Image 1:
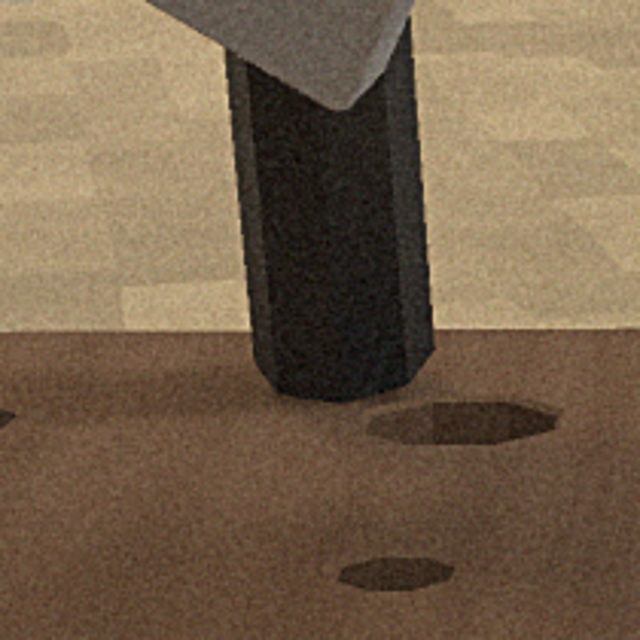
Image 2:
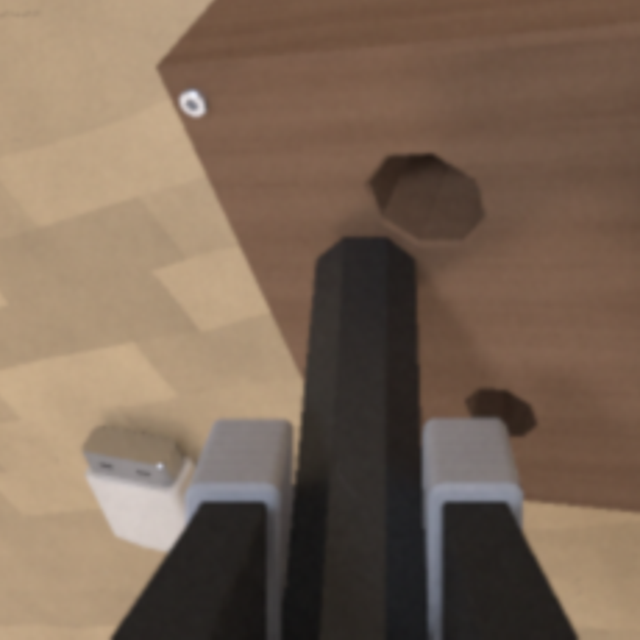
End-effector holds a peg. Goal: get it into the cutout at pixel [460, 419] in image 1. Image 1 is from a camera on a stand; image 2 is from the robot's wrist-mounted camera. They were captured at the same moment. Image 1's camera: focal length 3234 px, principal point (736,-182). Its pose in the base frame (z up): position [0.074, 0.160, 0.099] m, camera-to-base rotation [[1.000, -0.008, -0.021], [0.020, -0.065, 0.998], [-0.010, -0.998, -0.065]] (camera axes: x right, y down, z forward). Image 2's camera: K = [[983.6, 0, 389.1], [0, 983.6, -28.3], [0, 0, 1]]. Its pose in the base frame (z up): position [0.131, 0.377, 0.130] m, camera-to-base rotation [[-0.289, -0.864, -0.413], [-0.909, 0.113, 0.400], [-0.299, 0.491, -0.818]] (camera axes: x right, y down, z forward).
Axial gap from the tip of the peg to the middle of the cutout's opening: 0.3 cm
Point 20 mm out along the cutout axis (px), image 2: (382,309)
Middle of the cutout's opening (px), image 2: (425,201)
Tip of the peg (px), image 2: (366,274)
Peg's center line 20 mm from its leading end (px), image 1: (327,156)

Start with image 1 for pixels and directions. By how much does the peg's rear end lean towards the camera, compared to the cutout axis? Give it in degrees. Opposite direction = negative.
18
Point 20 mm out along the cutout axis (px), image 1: (457,187)

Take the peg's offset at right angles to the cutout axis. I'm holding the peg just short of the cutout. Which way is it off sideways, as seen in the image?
Left.

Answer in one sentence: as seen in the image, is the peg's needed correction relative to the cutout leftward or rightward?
Its needed correction is rightward.
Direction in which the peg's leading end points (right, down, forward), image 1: [0.03, 0.93, 0.37]
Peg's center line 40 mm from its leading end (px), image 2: (358,527)
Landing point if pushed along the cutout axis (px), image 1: (345,385)
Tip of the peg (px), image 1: (344,356)

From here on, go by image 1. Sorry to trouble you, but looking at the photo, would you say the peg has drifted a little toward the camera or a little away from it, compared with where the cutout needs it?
away

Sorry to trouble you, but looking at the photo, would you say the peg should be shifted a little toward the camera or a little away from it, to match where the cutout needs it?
toward
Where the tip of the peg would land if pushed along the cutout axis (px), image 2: (371,261)

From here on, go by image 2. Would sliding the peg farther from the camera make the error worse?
Yes

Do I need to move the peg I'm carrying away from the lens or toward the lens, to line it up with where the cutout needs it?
I need to move it toward the lens.

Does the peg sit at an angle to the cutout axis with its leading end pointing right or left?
Left

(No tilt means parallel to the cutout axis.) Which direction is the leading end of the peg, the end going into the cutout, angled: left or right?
left

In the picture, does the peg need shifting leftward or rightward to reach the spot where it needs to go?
It needs shifting rightward.

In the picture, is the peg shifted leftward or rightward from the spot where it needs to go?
It's shifted leftward.
